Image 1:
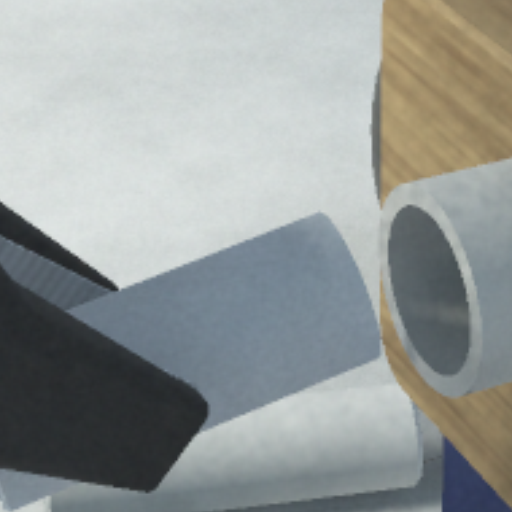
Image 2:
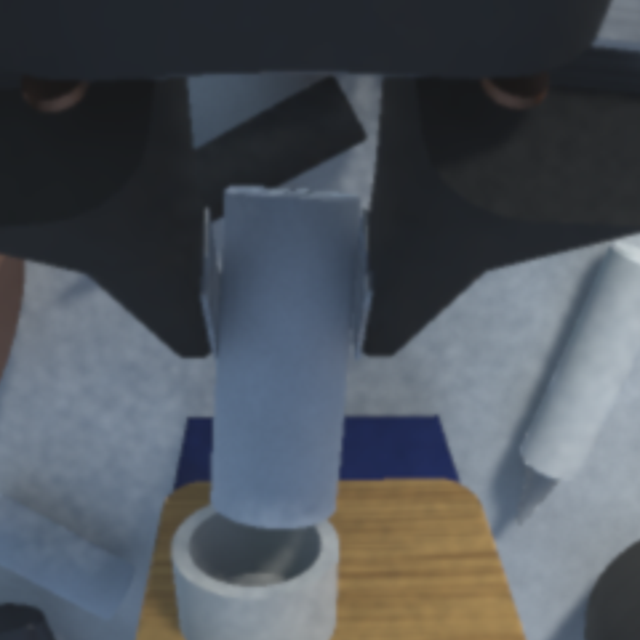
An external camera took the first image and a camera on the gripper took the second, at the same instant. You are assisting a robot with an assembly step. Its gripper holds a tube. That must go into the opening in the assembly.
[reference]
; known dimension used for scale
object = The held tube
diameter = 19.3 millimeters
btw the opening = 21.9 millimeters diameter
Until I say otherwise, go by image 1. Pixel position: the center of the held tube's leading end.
(347, 285)
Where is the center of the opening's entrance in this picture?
(428, 291)
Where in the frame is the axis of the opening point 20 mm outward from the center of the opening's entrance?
(279, 330)
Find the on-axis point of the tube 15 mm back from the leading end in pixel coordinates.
(233, 331)
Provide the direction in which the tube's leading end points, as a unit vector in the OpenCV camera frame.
[0.88, -0.37, 0.30]
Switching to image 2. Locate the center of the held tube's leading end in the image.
(273, 502)
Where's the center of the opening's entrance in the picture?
(254, 543)
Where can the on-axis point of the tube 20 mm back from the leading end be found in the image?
(281, 377)
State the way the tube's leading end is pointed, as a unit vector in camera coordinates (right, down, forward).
[-0.07, 0.95, 0.30]
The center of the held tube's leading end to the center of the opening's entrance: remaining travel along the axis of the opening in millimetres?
9.4 mm
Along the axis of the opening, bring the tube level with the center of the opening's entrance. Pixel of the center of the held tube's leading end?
(274, 549)
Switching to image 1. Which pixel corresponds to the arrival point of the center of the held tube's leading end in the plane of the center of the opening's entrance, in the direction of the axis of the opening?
(416, 268)
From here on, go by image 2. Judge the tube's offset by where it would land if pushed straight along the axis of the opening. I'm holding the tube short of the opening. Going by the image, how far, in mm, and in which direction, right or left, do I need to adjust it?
3.1 mm, left
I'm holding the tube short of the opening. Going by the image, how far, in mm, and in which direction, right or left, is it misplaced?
3.1 mm, right
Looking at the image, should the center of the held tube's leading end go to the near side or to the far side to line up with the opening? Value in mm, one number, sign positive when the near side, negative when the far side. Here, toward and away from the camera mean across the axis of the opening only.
-1.8
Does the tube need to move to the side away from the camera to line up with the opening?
Yes
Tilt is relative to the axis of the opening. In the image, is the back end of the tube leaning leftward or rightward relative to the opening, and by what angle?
Rightward, 4°
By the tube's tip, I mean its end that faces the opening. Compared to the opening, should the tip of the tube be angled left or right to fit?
Right.
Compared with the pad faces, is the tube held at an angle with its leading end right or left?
Left
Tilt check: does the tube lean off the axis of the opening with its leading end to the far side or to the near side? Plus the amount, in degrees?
12° to the near side
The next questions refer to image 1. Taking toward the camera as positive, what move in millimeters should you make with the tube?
1.7 mm
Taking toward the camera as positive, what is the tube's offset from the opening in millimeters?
-1.7 mm
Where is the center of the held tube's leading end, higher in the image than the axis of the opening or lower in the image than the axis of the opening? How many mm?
3.2 mm higher
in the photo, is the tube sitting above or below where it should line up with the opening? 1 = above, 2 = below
1
